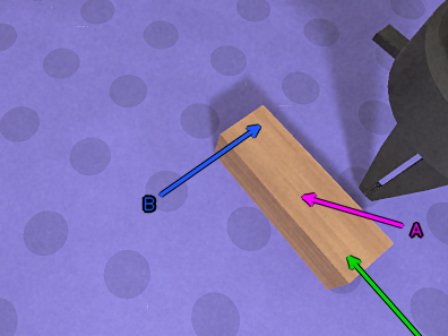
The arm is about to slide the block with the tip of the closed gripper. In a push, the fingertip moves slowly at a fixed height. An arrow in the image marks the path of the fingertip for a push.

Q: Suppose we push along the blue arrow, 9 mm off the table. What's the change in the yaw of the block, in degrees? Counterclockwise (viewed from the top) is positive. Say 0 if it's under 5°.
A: -29
